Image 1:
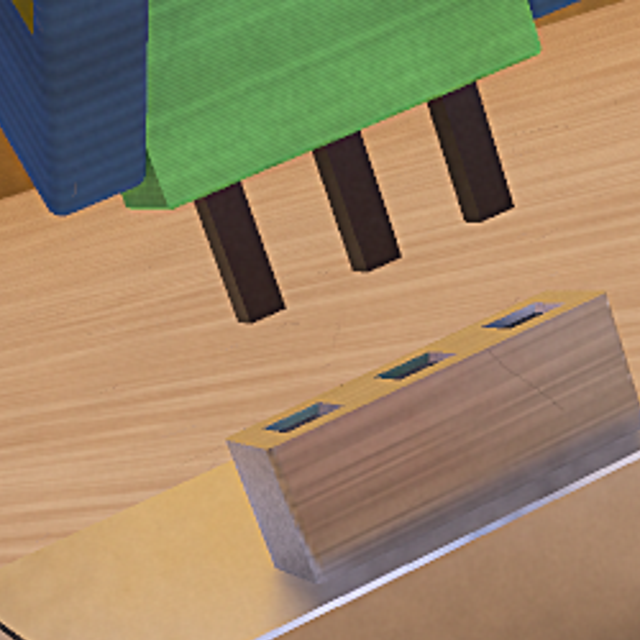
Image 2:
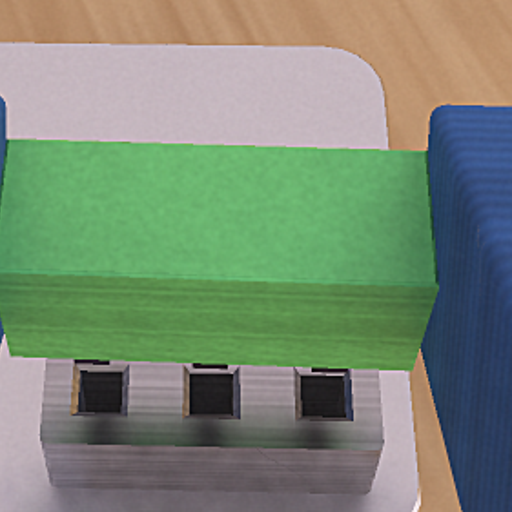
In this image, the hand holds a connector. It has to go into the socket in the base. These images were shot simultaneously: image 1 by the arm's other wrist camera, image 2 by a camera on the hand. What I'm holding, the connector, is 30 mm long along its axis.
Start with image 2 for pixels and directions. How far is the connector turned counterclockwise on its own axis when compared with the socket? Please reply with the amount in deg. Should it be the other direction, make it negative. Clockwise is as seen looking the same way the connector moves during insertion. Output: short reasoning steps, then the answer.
Across its leading end, its midline runs from (75, 347) to (346, 356)
Matched to the socket, that would run from (75, 349) to (346, 354)
So it's rolled about 1° clockwise
So: -1

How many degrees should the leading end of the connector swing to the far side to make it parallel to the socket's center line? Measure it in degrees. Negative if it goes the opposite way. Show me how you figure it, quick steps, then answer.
If it were straight, the connector would be seen about 25° from end-on
It's seen about 23° from end-on
Its tail end leans 25 - 23 = 2° to the near side, so its leading end points to the far side
So: -2

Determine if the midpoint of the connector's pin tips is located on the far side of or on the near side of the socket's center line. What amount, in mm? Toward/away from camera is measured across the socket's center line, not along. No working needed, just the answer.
0.0 mm

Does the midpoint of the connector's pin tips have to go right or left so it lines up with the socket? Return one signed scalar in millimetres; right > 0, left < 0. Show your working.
Leading end at (210, 351), socket at (211, 391)
Gap along the axis ≈ 9.9 mm
Pushed straight in, it lands at (209, 391)
Its miss has a component of 1.8 px left
Scale that way ≈ 9.3 px/mm
Offset = 1.8 / 9.3 = 0.2 mm
So: +0.2
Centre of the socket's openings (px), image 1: (414, 365)
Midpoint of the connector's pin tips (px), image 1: (377, 264)
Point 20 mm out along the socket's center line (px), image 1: (341, 155)
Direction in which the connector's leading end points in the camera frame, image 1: [0.34, 0.87, 0.37]
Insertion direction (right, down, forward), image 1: [0.35, 0.87, 0.34]
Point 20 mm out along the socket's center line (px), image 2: (213, 306)
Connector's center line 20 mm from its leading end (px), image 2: (212, 263)
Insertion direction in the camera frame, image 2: [0.02, 0.63, 0.77]
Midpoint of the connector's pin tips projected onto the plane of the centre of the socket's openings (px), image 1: (412, 366)

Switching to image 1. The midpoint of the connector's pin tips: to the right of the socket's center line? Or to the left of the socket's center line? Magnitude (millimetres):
Left, 0.2 mm
